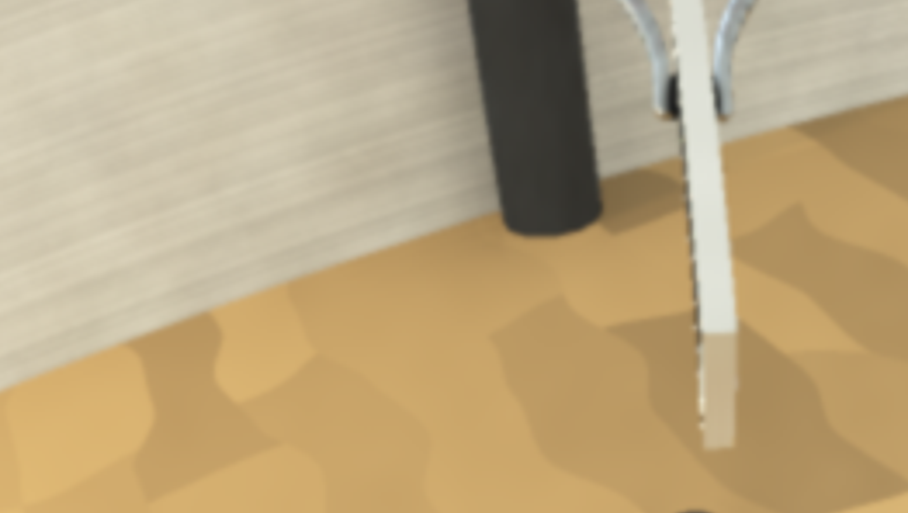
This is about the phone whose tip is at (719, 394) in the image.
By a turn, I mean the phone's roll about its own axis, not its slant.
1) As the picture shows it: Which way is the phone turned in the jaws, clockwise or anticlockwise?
Anticlockwise
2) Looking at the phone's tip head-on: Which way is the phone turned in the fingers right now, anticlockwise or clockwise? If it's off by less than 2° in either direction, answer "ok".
Anticlockwise
